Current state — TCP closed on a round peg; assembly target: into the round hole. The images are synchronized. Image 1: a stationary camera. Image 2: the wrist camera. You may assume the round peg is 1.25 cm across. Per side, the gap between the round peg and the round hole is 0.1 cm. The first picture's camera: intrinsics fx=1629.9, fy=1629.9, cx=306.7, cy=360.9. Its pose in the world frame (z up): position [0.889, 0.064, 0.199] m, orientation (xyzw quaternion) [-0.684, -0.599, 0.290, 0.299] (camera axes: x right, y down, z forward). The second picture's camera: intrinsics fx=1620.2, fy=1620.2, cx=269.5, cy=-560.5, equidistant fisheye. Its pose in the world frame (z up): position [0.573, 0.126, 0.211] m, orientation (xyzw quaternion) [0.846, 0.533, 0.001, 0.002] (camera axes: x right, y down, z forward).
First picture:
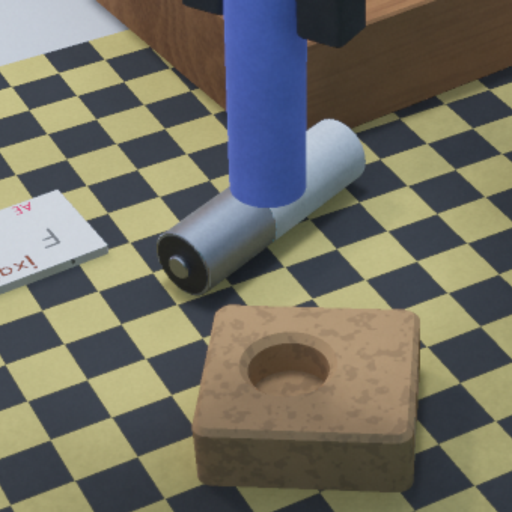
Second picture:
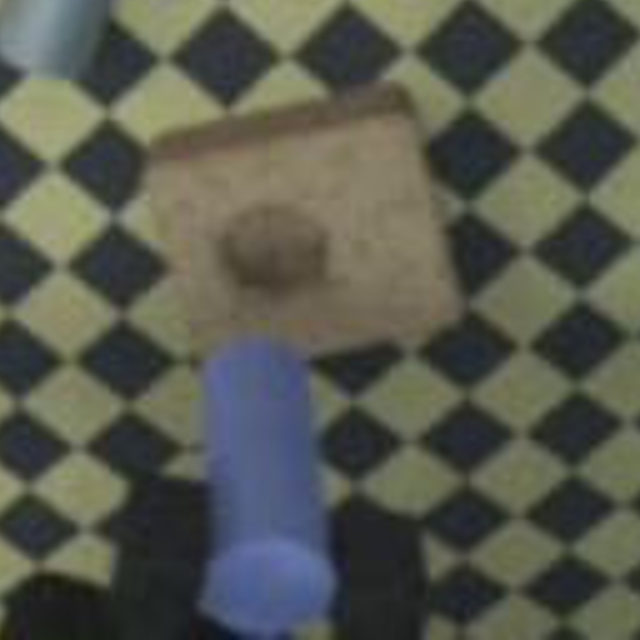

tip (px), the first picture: (267, 185)
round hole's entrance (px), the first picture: (288, 363)
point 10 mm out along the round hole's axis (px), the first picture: (285, 319)
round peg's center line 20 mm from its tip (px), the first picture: (266, 78)
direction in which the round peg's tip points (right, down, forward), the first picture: [0.00, 0.76, 0.65]
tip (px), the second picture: (254, 380)
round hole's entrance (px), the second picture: (277, 256)
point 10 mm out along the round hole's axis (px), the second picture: (277, 292)
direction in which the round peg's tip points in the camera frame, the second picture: [-0.04, 0.01, 1.00]
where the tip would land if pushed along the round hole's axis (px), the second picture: (257, 240)
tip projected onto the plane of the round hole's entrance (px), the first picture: (278, 351)

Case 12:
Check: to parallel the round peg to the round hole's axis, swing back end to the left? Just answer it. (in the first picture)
yes

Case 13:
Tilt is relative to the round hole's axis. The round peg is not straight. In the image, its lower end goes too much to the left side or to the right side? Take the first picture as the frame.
left

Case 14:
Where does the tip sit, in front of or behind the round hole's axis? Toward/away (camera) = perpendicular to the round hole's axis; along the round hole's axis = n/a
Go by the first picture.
behind

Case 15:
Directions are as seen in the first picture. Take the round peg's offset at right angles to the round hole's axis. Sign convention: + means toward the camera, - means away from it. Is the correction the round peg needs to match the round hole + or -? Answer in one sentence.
The correction is +.

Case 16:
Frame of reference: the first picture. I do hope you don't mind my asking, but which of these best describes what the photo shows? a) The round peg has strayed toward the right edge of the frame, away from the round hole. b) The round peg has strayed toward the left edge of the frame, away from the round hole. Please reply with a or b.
b

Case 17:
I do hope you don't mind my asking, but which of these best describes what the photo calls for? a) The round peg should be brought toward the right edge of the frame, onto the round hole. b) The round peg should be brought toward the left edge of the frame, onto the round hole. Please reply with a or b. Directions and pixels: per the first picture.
a
